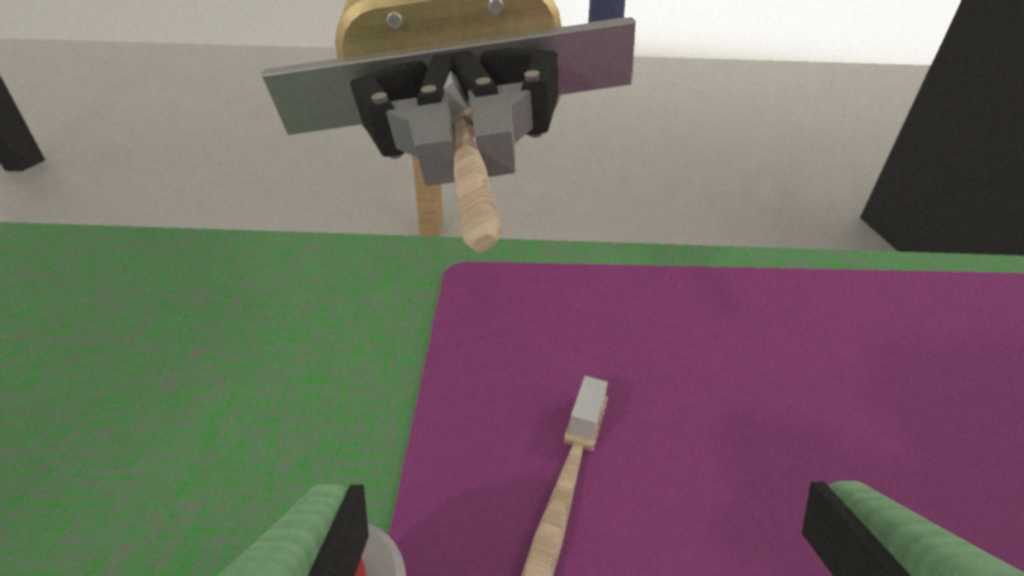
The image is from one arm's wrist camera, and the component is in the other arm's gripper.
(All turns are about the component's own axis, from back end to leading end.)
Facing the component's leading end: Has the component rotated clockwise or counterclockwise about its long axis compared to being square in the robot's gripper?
Counterclockwise
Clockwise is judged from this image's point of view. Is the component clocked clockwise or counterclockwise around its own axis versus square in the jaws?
Counterclockwise
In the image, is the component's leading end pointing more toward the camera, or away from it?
Toward
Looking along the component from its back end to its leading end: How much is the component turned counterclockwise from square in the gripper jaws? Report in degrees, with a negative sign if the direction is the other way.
-22
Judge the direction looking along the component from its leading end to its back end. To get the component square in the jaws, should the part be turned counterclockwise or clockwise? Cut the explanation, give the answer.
Clockwise
